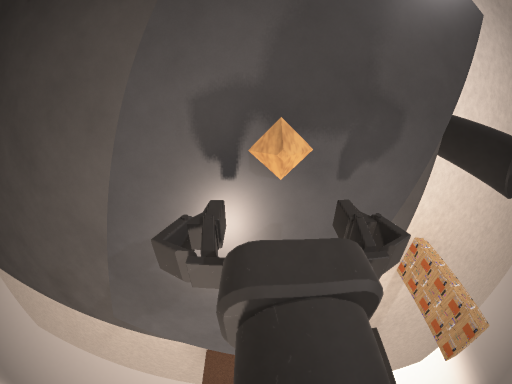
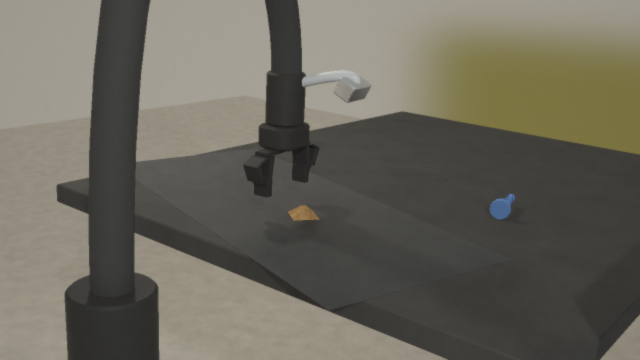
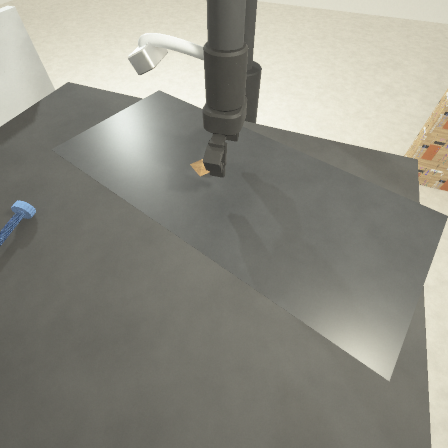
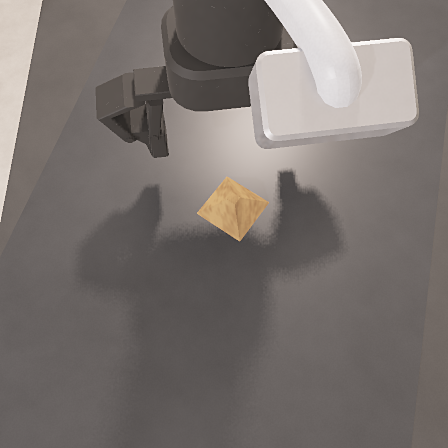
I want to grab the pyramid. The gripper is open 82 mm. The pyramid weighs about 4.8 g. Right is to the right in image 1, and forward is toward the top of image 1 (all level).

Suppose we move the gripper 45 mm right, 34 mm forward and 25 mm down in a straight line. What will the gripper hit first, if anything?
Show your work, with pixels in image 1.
Path of the gripper's tip: (281, 214) to (336, 160)
Height above the table: 33 mm to 9 mm
After 51 mm, a finger hits the pyramid at (275, 154).
Answer: The pyramid
